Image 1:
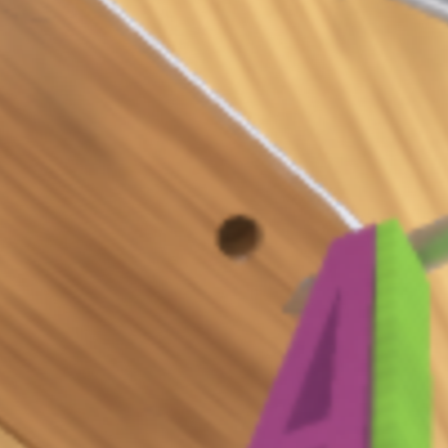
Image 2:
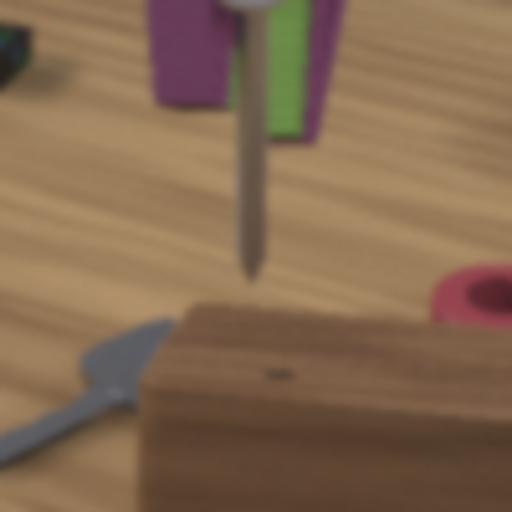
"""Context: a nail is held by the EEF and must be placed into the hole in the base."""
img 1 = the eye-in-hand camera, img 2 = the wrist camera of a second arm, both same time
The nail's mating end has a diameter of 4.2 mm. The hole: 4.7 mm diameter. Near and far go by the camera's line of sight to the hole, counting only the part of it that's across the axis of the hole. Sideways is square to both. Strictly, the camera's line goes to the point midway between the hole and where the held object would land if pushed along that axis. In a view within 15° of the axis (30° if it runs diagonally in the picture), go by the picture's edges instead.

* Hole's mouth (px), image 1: [238, 237]
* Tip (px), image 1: [284, 310]
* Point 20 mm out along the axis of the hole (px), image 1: [271, 292]
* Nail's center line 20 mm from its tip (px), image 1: [386, 266]
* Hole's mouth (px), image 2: [281, 372]
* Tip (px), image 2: [251, 282]
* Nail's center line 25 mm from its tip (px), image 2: [251, 162]
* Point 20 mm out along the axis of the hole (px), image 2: [288, 237]
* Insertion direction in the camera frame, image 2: [-0.07, 0.96, 0.27]
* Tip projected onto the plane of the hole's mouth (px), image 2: [247, 366]
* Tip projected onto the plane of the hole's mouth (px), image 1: [263, 275]
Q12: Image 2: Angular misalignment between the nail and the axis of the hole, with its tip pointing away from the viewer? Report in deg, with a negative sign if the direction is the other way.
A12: 34
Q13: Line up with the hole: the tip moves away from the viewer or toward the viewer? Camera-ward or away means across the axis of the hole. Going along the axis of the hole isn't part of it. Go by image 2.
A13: Toward
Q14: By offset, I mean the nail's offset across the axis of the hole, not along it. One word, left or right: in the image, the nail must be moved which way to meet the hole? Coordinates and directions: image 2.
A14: right
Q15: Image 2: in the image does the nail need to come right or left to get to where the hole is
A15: right
